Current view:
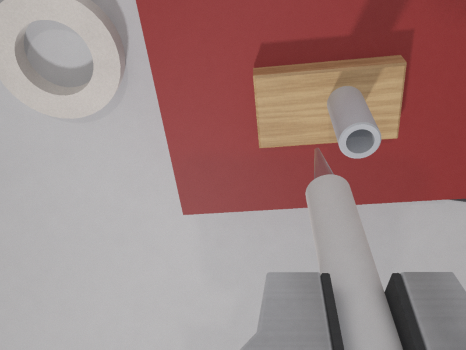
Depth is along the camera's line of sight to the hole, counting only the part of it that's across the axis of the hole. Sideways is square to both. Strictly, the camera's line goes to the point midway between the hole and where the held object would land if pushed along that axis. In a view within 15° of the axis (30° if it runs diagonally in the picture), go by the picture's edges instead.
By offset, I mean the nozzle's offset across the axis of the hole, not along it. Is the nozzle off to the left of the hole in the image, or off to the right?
It's off to the left.

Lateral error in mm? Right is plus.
-10.9 mm

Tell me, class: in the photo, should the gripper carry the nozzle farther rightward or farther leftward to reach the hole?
It should carry it farther rightward.
